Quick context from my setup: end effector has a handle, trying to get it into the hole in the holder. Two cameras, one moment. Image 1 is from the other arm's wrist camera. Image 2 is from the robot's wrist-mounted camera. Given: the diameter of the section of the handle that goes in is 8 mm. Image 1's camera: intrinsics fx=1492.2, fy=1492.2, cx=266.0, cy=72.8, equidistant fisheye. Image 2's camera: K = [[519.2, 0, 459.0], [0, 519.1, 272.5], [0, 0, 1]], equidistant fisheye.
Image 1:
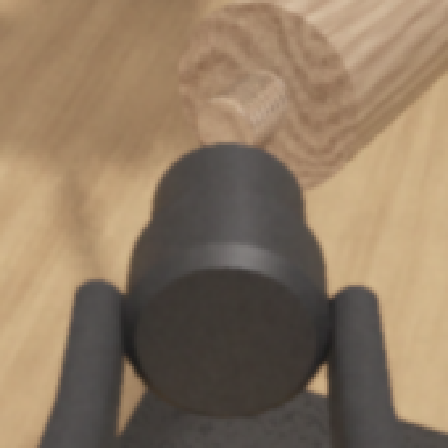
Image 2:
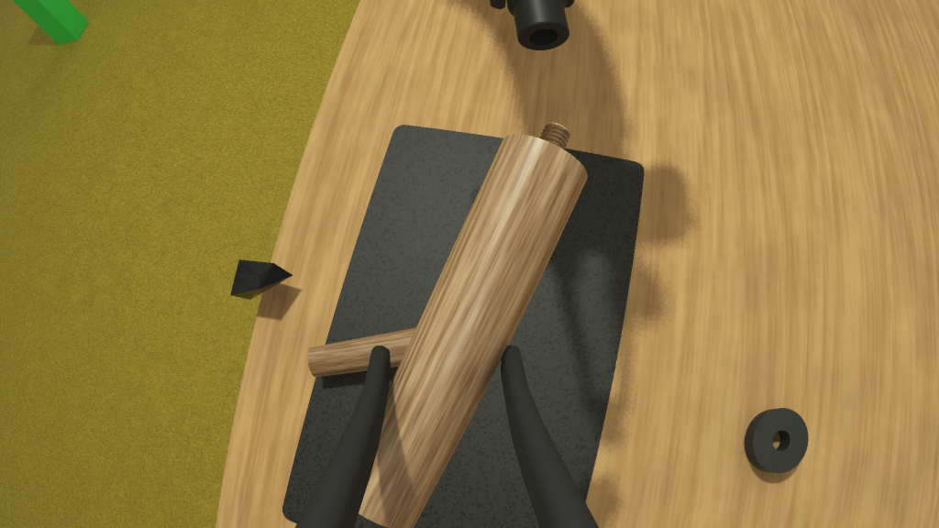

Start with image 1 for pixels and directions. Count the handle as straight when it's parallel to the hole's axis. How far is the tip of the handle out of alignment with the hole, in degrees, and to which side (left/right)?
30 degrees, left
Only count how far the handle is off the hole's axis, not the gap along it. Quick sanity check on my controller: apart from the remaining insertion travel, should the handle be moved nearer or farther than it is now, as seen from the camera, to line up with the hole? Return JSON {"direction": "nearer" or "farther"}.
{"direction": "nearer"}
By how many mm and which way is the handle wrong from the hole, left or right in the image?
0.8 mm left
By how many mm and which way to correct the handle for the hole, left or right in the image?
0.8 mm right
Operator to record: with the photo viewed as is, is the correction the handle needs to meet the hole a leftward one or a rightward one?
Rightward
